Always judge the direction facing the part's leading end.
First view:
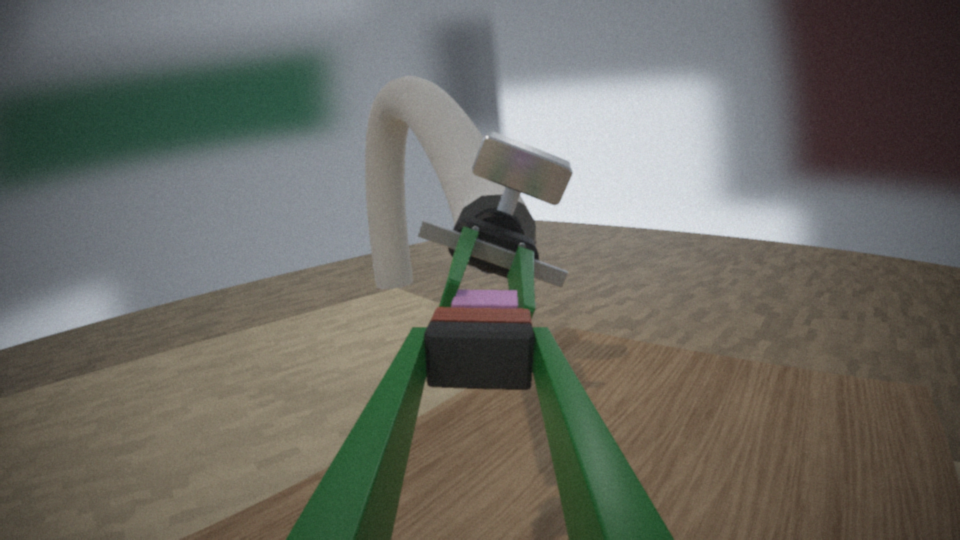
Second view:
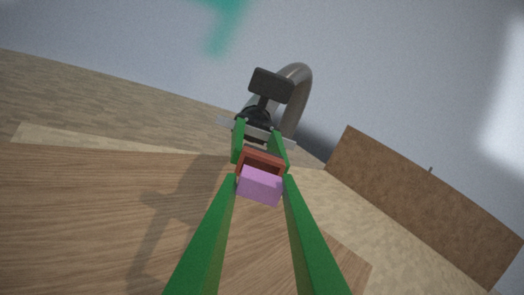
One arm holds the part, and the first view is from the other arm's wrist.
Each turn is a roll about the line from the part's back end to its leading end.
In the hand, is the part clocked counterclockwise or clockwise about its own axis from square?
counterclockwise
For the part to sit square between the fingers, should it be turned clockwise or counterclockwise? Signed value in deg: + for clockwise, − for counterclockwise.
+19
